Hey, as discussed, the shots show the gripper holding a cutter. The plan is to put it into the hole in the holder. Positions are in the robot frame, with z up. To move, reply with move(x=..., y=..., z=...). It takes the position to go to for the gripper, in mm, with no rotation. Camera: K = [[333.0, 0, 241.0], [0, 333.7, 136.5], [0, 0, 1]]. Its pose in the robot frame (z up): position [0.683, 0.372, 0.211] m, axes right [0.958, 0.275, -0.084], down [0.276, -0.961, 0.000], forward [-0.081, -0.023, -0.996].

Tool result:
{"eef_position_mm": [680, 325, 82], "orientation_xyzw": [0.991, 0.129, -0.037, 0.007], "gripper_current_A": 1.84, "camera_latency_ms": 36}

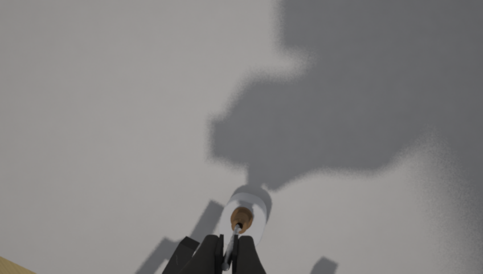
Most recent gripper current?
1.84 A

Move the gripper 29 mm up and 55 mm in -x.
move(x=625, y=325, z=111)

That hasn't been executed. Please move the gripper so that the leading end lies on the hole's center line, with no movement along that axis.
move(x=680, y=324, z=82)
